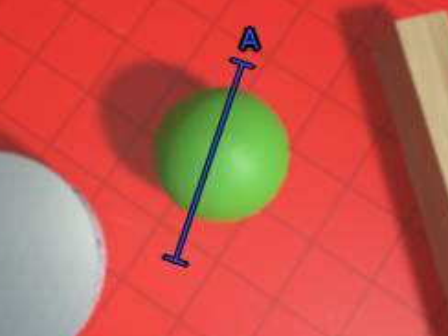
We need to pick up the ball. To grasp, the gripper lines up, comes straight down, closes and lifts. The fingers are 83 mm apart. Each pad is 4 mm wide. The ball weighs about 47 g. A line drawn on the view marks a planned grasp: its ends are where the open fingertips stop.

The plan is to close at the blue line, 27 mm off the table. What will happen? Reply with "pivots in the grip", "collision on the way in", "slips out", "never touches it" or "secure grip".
secure grip
